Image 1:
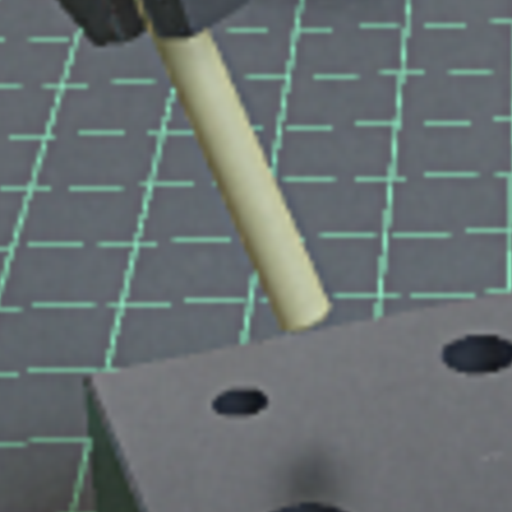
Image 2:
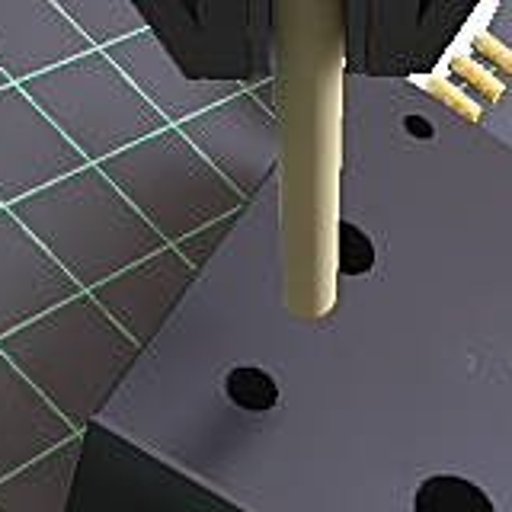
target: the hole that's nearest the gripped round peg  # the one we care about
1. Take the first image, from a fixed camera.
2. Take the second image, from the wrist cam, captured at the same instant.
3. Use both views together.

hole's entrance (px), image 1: [240, 402]
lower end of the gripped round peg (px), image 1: [306, 322]
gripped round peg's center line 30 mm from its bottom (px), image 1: [190, 57]
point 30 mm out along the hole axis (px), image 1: [219, 133]
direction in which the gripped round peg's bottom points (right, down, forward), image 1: [0.39, 0.91, 0.11]
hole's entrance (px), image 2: [251, 388]
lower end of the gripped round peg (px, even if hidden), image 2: [309, 298]
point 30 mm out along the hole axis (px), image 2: [352, 164]
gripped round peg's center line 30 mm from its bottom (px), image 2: [308, 70]
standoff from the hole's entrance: 8 mm
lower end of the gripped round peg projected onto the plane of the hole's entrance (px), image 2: [285, 348]
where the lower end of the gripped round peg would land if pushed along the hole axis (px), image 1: [311, 391]
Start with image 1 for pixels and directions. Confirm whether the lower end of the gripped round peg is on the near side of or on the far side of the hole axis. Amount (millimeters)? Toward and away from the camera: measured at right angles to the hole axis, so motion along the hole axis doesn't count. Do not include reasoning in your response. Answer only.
far side, 1 mm
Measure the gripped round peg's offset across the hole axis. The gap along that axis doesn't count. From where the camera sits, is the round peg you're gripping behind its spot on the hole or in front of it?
Behind
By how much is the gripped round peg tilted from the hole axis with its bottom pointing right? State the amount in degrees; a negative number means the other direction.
+19
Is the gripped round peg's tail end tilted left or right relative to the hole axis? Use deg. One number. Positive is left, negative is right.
+19
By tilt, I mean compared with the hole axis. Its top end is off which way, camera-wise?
Away from the camera.
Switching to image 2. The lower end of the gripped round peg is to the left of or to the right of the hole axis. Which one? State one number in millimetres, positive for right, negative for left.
+1
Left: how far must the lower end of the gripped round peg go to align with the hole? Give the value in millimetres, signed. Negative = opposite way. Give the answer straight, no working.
+1
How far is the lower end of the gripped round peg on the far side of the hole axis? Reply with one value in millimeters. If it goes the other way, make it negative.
+7
